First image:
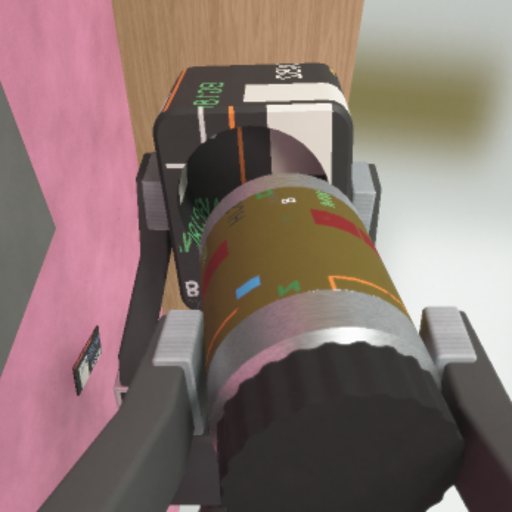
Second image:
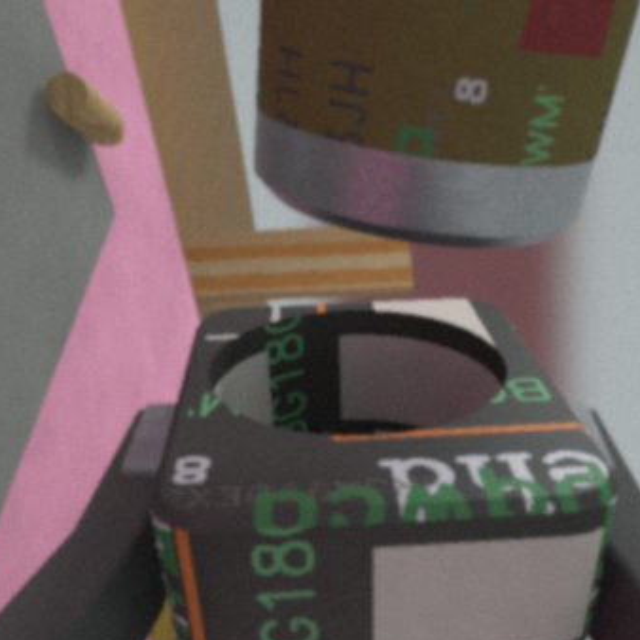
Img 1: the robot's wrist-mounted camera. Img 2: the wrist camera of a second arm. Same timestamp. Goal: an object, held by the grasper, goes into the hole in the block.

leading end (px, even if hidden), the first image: (282, 248)
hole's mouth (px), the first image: (254, 204)
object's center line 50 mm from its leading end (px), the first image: (316, 378)
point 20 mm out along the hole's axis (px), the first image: (252, 236)
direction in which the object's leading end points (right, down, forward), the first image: [-0.15, -0.65, 0.75]
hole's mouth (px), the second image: (357, 362)
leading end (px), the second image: (414, 199)
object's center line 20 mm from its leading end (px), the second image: (441, 29)
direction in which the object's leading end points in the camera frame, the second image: [-0.12, 0.83, 0.55]
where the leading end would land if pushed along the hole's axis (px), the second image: (409, 364)
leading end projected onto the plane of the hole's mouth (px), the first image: (281, 208)
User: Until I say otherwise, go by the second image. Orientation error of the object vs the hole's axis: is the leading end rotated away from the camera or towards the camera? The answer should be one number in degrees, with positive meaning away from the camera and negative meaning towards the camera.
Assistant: +2
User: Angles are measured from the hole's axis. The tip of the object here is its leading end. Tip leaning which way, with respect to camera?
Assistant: Away from the camera.
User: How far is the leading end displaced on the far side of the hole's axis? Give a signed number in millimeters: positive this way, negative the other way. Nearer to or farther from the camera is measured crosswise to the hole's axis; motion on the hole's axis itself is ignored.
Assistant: -0.6
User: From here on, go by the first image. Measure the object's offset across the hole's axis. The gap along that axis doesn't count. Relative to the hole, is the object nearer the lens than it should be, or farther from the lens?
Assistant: Farther
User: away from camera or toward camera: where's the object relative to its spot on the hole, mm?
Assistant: away from camera, 1.0 mm
